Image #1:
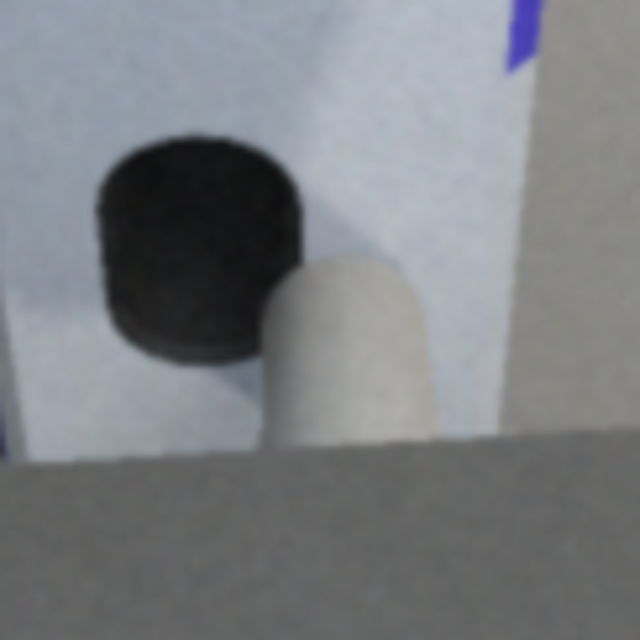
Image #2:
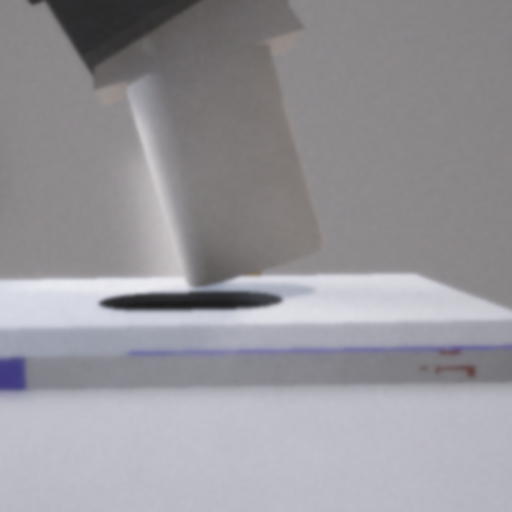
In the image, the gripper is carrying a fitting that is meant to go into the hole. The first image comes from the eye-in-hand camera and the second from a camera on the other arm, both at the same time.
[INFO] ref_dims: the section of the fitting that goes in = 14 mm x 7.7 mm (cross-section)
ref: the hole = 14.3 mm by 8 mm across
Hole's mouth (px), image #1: (202, 258)
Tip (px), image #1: (346, 373)
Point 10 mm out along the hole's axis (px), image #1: (194, 432)
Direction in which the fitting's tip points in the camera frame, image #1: [-0.06, -0.37, 0.93]
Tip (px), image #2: (255, 266)
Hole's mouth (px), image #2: (190, 300)
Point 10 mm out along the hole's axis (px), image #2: (188, 181)
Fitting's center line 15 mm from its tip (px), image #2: (211, 114)
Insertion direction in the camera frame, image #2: [0.02, 1.00, 0.07]
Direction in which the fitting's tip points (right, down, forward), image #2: [0.29, 0.96, 0.07]
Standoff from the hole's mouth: 1.9 mm
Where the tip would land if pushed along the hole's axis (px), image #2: (256, 286)
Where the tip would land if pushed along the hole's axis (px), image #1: (345, 342)
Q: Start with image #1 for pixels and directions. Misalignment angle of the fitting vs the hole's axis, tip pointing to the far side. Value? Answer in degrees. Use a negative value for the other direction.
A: 16
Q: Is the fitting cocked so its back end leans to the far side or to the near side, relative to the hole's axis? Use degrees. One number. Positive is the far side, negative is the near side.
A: -16
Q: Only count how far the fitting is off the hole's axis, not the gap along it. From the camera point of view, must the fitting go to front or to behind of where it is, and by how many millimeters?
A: To front, 6.1 mm
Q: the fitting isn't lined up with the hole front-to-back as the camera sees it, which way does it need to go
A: forward, toward the camera
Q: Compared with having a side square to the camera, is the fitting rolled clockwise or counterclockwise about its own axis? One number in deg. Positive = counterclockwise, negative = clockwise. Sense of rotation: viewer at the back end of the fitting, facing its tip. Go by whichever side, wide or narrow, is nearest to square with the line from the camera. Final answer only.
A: 0
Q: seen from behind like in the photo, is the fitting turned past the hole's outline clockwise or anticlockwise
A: anticlockwise
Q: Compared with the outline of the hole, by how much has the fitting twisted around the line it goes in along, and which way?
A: Anticlockwise, 3°.
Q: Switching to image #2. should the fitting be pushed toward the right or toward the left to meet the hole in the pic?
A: toward the left
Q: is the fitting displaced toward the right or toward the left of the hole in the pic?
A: toward the right
